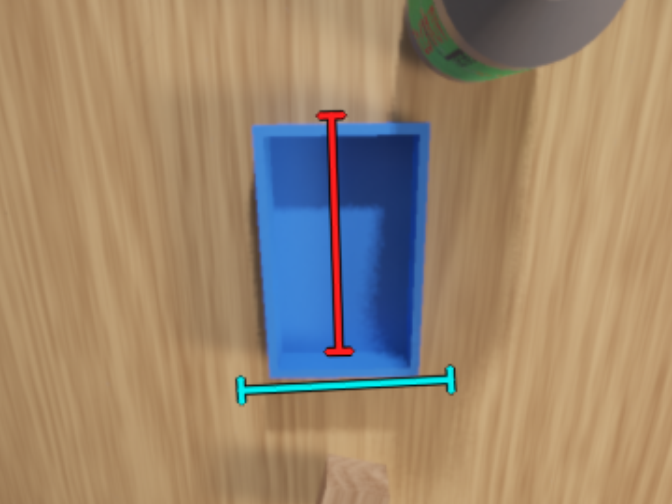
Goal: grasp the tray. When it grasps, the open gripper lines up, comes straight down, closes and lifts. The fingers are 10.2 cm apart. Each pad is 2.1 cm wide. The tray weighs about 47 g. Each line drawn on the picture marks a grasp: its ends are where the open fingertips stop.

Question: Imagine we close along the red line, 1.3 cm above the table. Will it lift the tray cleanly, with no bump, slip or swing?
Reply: No.
